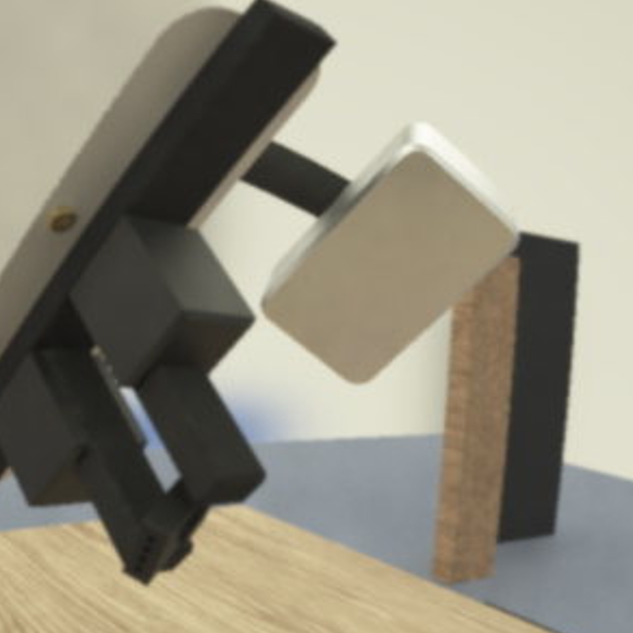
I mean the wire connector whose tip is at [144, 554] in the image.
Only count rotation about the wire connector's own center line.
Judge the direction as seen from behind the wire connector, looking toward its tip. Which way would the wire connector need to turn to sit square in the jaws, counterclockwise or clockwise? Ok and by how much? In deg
Counterclockwise, 15°

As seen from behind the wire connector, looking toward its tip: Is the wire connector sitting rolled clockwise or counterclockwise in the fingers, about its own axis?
Clockwise

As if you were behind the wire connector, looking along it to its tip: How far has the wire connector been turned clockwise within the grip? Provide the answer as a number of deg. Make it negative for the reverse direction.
15
